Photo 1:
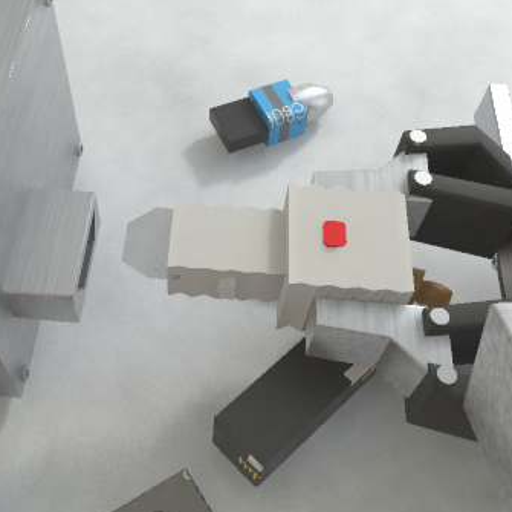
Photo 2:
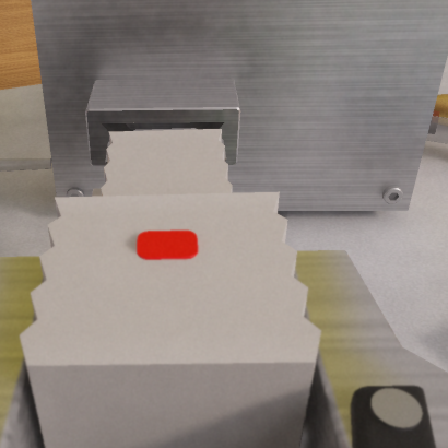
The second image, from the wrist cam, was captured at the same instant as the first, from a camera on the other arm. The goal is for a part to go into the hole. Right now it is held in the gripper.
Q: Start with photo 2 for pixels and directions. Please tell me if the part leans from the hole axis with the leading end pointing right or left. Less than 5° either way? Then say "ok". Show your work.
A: Leading end at x=165, y=134
50 mm back along its center line: x=168, y=294
If it were straight, that would be at x=160, y=288
The difference has a component of 8.6 px right
At about 7.0 px/mm, that's 8.6 / 7.0 = 1.2 mm
Its rear end leans asin(1.2 / 50) = 1° that way, so its leading end points left
=> ok
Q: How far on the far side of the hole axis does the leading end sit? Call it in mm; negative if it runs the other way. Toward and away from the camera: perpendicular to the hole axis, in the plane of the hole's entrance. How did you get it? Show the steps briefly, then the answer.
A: Photo 2: leading end at x=165, y=134, hole at x=162, y=138
Photo 1: leading end at x=125, y=244, hole at x=87, y=256
Let g be the gap along the axis, d the offset away from photo 2's camera, and s the offset to the right in photo 2
s ≈ 0.5 mm
In photo 2 it looks -0.8 mm out along the axis: 0.44 g + 0.9 d = -0.8
In photo 1 it looks 9.7 mm out along the axis: 0.98 g + 0.17 d + 0.12 s = 9.7
Solving: g = 10.9 mm, d = -6.2 mm
=> -6.2
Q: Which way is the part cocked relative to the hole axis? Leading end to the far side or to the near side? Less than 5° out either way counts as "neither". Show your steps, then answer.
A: If it were straight, the part would be seen about 26° from end-on
It's seen about 27° from end-on
Its rear end leans 27 - 26 = 1° to the far side, so its leading end points to the near side
=> neither
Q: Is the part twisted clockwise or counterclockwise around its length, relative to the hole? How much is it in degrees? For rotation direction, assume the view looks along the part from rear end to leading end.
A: counterclockwise, 1°
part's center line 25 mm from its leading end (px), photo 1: x=217, y=251
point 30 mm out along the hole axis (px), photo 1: x=195, y=265
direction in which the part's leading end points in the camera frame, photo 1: [-1.00, -0.07, 0.03]
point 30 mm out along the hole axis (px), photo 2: x=159, y=208
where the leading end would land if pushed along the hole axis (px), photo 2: x=165, y=113
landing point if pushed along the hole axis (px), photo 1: x=85, y=241
